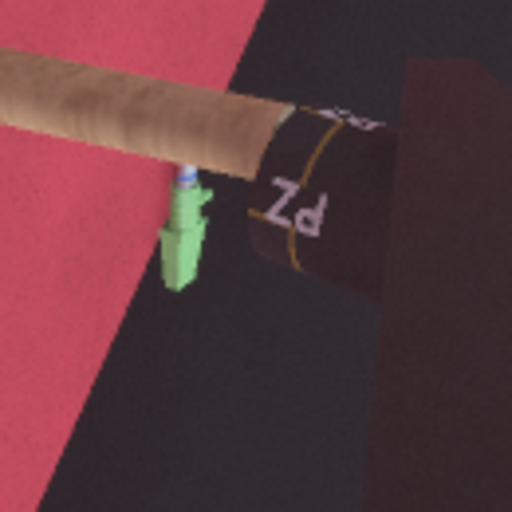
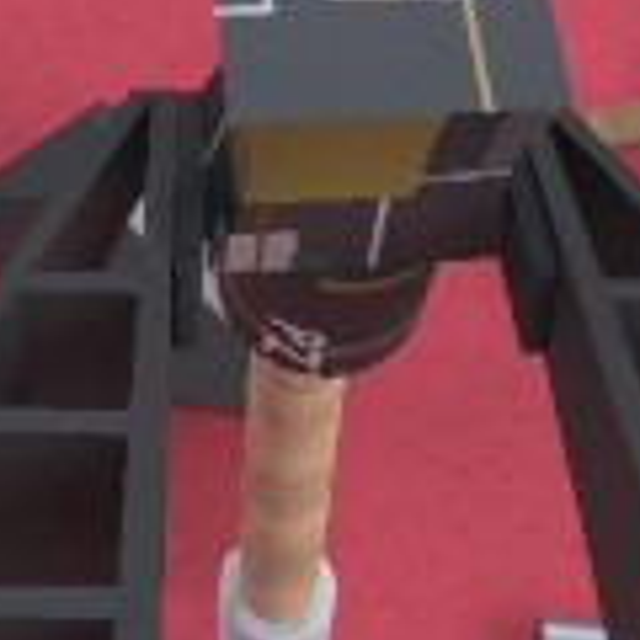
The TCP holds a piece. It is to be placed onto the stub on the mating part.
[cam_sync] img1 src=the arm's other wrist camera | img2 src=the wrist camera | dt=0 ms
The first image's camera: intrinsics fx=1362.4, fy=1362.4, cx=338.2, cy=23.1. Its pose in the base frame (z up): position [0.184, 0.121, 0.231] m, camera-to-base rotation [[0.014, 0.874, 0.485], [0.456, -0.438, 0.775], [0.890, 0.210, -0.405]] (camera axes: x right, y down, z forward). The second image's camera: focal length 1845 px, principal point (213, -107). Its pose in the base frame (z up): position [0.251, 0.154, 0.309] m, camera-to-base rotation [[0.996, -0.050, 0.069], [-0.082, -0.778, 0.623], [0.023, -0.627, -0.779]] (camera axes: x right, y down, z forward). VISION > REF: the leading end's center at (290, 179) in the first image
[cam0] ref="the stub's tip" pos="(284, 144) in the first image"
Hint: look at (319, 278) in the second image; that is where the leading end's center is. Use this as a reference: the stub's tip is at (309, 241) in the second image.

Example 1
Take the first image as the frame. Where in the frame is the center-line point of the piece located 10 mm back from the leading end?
(372, 209)
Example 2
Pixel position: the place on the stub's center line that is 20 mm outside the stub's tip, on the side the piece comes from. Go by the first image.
(457, 181)
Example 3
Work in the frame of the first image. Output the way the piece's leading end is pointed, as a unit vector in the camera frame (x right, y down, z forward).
[-0.87, -0.26, 0.42]
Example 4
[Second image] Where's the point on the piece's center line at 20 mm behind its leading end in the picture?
(349, 163)
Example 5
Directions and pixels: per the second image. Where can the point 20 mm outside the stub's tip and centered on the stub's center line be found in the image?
(322, 96)
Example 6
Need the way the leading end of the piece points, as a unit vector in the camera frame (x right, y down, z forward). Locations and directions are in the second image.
[-0.06, 0.59, 0.80]
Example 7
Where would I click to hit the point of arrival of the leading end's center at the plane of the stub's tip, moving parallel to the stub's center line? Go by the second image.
(317, 299)
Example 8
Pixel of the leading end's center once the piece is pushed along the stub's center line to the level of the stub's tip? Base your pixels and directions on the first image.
(263, 173)
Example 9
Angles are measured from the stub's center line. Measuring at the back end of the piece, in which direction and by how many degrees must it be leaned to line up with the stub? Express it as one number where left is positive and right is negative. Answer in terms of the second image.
+4°
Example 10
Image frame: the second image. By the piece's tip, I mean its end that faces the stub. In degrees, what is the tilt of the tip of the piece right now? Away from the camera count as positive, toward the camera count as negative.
+8°
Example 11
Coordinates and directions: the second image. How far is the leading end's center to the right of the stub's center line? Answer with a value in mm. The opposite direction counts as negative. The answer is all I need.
1.2
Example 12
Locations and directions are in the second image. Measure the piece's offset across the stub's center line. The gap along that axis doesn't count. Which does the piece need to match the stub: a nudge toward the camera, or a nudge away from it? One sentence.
It needs a nudge away from the camera.
